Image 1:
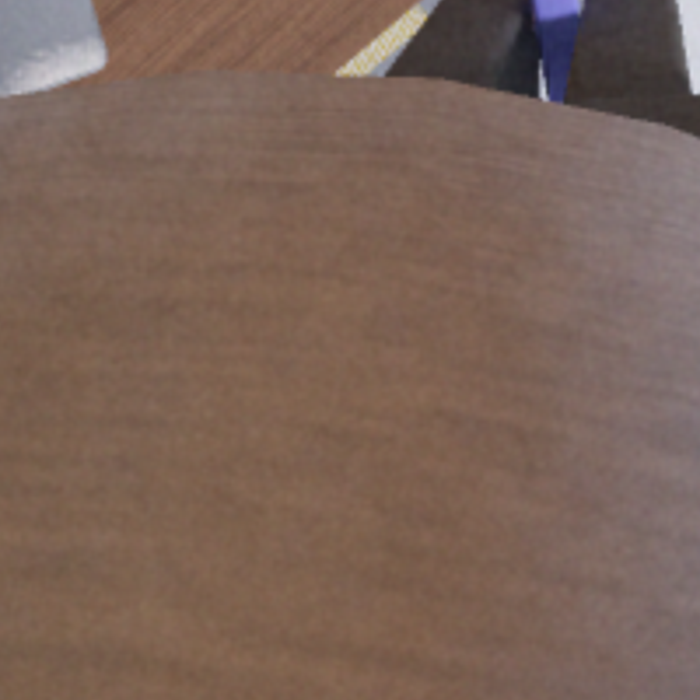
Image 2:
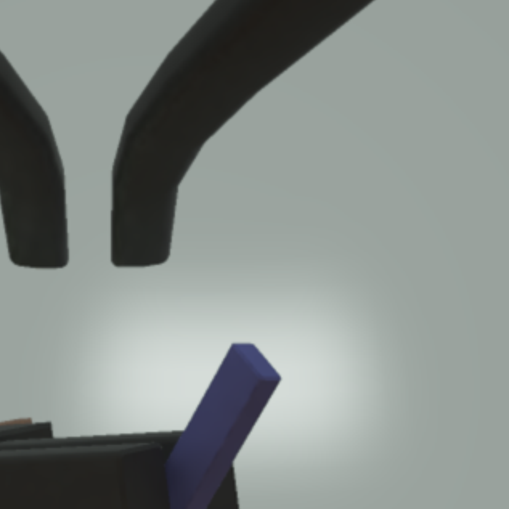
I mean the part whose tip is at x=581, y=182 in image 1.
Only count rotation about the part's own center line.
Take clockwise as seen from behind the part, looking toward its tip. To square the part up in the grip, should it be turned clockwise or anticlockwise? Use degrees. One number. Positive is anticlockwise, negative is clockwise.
-12

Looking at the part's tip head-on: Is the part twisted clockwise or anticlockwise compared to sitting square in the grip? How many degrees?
12° clockwise
